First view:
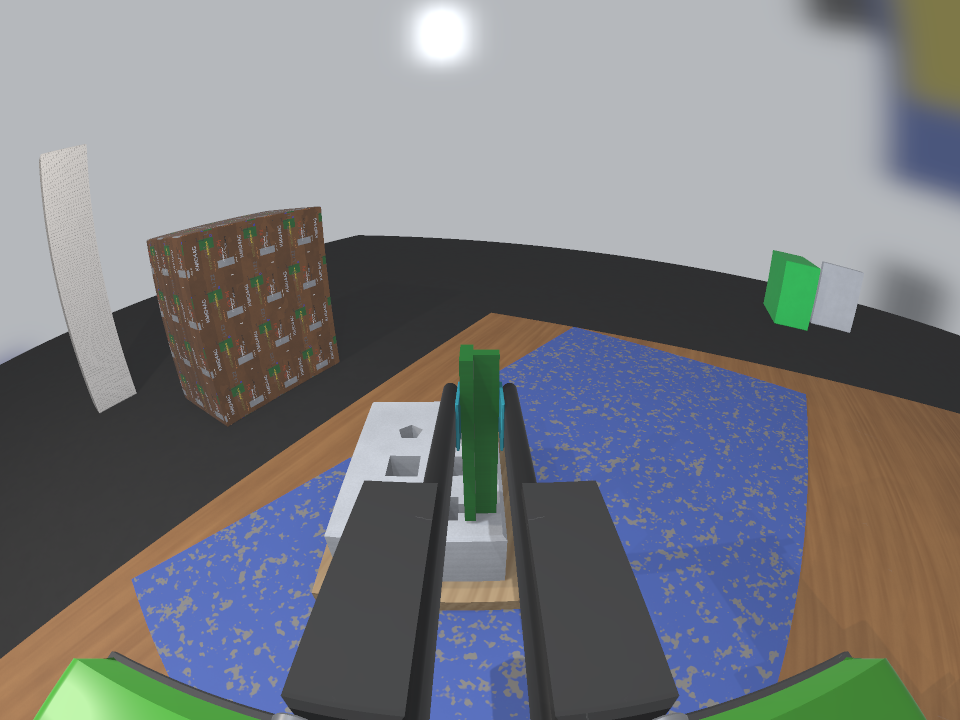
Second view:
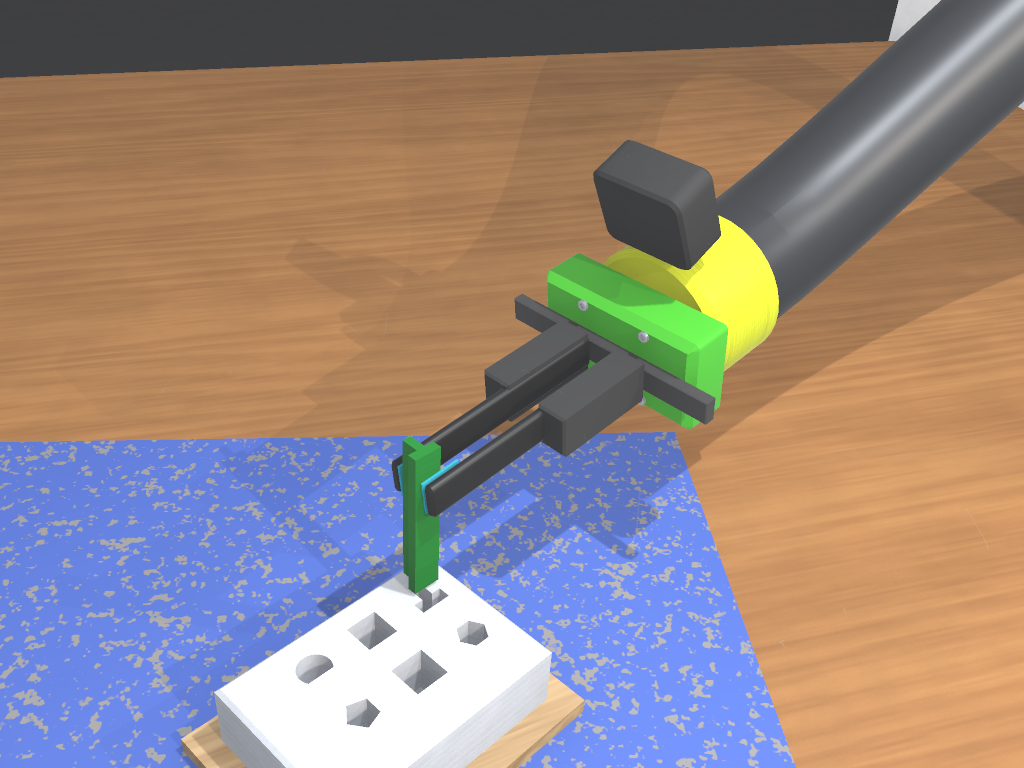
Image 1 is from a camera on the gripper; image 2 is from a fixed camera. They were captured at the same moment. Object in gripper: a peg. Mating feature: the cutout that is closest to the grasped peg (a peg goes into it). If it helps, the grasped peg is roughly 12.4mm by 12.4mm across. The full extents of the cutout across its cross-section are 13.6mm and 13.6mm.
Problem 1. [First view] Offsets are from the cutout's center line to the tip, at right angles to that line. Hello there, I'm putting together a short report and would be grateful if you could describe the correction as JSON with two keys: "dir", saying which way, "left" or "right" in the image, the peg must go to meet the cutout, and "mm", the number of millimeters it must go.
{"dir": "left", "mm": 7.7}
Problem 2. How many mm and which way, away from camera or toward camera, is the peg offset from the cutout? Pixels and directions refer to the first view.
2.7 mm toward the camera.
